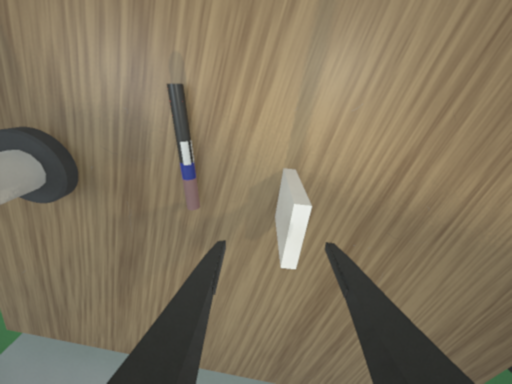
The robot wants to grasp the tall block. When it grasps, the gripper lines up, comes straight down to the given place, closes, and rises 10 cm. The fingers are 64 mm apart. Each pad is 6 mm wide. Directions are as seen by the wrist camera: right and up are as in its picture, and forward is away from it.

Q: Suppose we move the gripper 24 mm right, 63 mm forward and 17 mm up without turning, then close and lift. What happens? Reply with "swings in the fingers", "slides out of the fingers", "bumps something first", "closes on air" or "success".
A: success

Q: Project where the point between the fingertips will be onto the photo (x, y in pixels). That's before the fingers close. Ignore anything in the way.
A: [294, 209]

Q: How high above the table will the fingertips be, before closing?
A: 66 mm

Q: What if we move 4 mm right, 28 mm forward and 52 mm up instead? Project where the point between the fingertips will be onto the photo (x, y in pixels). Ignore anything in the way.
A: [277, 168]

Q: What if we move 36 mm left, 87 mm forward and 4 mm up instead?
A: [233, 220]

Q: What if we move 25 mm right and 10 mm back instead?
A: [318, 248]

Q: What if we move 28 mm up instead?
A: [275, 201]
